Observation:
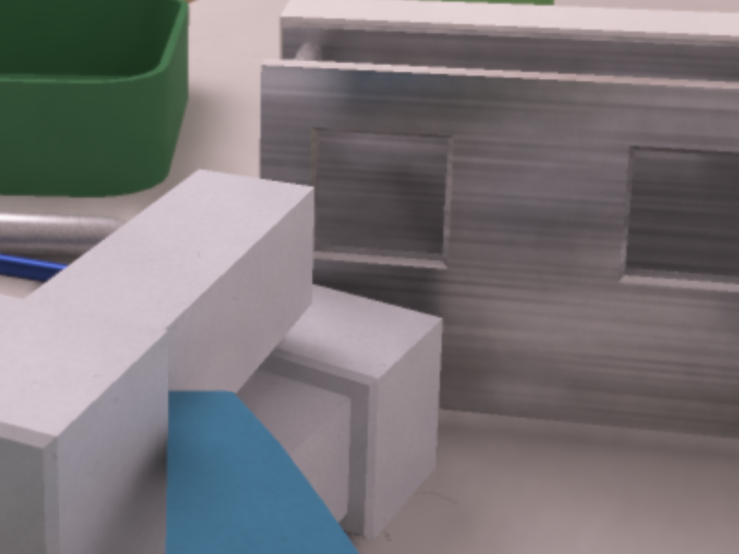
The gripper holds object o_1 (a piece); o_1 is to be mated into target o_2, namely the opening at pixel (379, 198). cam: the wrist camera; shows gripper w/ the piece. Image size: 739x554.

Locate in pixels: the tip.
x=255, y=235
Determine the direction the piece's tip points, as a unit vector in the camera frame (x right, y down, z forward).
[0.43, -0.21, 0.88]
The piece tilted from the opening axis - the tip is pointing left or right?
right
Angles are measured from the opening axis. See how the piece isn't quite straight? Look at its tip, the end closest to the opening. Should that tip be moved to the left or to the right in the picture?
Left
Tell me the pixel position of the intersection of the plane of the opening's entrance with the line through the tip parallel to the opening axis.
x=273, y=189
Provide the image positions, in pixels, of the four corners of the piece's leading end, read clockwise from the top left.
x=199, y=169, x=314, y=187, x=311, y=303, x=199, y=281
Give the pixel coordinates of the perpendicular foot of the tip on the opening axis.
x=372, y=246
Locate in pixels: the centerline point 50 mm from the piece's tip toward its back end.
x=107, y=373
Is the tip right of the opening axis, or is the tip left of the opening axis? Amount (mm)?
left, 18 mm
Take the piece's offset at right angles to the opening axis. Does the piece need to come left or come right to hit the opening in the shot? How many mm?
Right, 18 mm
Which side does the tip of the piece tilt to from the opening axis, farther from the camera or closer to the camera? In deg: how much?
closer, 3 degrees
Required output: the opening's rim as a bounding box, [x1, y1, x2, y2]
[313, 132, 448, 263]
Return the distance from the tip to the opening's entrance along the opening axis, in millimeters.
22 mm
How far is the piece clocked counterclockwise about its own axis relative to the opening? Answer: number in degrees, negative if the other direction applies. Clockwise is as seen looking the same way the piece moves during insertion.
0
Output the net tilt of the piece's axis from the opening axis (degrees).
14 degrees
